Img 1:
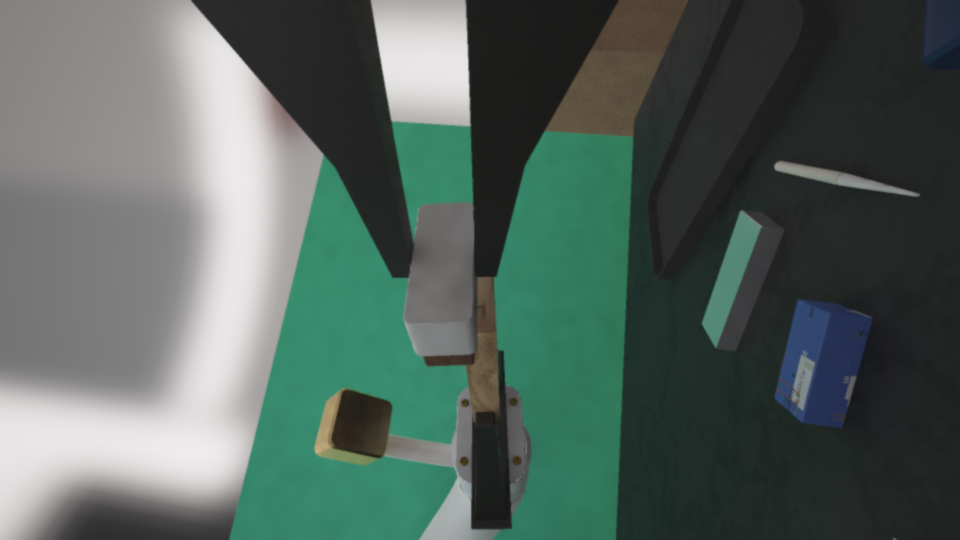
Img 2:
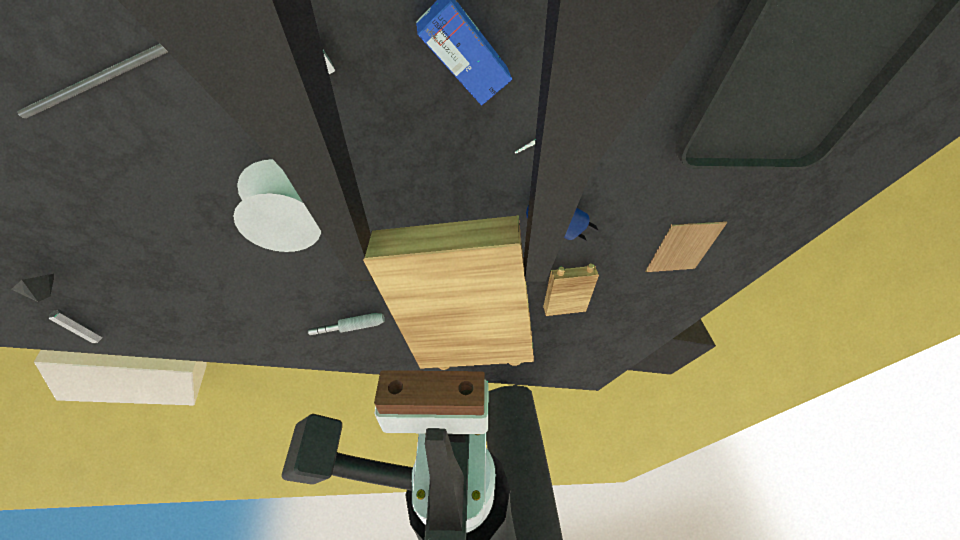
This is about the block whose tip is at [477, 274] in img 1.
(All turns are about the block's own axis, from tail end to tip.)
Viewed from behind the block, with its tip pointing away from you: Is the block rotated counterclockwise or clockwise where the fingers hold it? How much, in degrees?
0°
